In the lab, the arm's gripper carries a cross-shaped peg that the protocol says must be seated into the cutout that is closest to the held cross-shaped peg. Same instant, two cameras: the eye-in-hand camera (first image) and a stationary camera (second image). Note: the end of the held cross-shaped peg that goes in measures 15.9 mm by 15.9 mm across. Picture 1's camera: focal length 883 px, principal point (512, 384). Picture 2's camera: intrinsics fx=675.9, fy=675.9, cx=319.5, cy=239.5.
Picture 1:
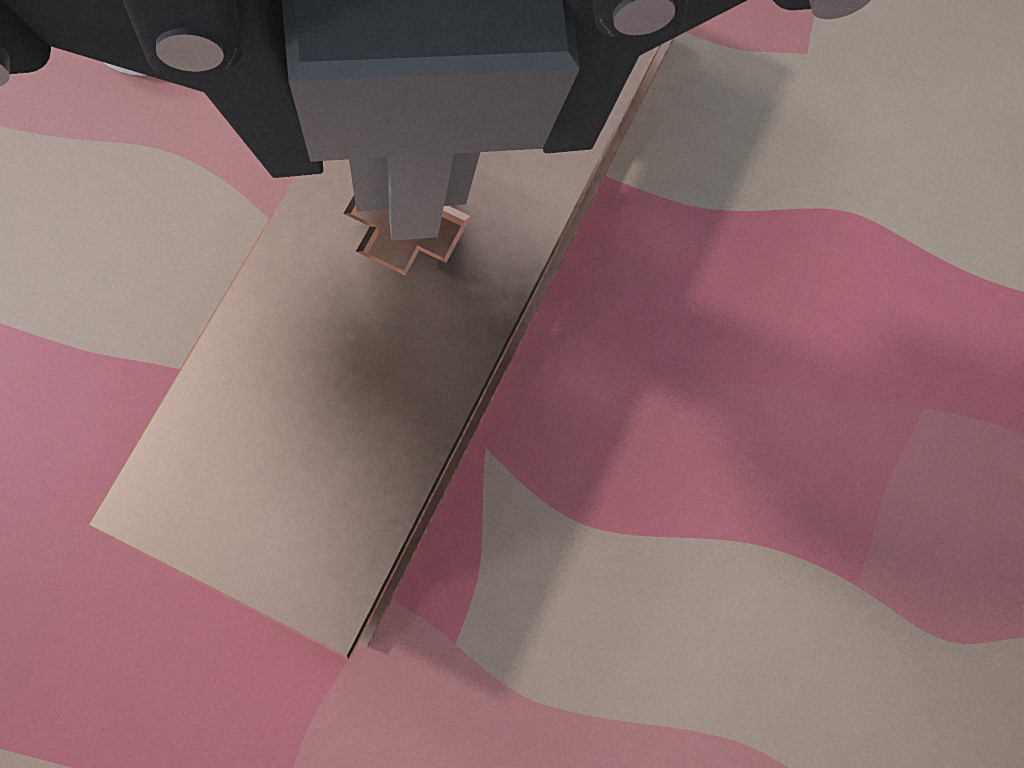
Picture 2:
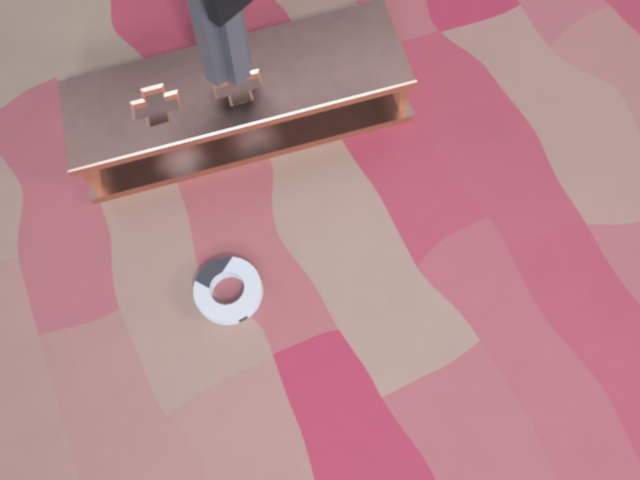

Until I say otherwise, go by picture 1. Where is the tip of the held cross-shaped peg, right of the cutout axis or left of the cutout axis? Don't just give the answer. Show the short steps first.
Leading end at (409, 186), cutout at (407, 215)
Gap along the axis ≈ 7.2 mm
Pushed straight in, it lands at (412, 206)
Its miss has a component of 6.8 px right
Scale that way ≈ 6.52 px/mm
Offset = 6.8 / 6.52 = 1.0 mm
So: Right
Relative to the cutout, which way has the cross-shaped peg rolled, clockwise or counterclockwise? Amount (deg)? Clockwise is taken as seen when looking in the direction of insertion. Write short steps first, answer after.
Across its leading end, its midline runs from (357, 189) to (460, 183)
Matched to the cutout, that would run from (363, 161) to (455, 210)
So it's rolled about 33° counterclockwise
So: Counterclockwise, 33°
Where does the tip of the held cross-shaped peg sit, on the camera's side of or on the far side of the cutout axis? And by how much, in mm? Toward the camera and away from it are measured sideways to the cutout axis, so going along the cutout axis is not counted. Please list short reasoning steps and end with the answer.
Picture 1: leading end at (409, 186), cutout at (407, 215)
Picture 2: leading end at (229, 71), cutout at (237, 84)
Let g be the gap along the axis, d the offset away from picture 1's camera, and s the offset to the right in picture 1
s ≈ 1.0 mm
In picture 1 it looks 4.0 mm out along the axis: 0.4 g + 0.91 d - 0.01 s = 4.0
In picture 2 it looks 4.8 mm out along the axis: 0.64 g - 0.43 d + 0.63 s = 4.8
Solving: g = 7.3 mm, d = 1.2 mm
So: Far side, 1.2 mm
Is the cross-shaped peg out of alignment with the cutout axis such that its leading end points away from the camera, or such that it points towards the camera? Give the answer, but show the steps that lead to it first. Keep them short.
If it were straight, the cross-shaped peg would be seen about 26° from end-on
It's seen about 18° from end-on
Its back end leans 26 - 18 = 8° towards the camera, so its leading end points away from the camera
So: Away
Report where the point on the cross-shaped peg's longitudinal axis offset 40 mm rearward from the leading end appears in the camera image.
(416, 62)
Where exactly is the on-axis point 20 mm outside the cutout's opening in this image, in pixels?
(396, 153)
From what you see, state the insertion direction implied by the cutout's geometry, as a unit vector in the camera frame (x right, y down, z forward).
[-0.04, 0.22, 0.97]
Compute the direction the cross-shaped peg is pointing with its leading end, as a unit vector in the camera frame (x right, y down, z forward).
[-0.13, 0.09, 0.99]
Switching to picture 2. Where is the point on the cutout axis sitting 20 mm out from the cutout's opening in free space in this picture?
(226, 46)
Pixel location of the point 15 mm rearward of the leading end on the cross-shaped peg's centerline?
(222, 37)
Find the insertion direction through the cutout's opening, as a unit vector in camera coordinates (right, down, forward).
[0.08, 0.43, 0.90]
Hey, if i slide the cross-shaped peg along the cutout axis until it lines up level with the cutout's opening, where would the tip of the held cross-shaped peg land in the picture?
(233, 84)
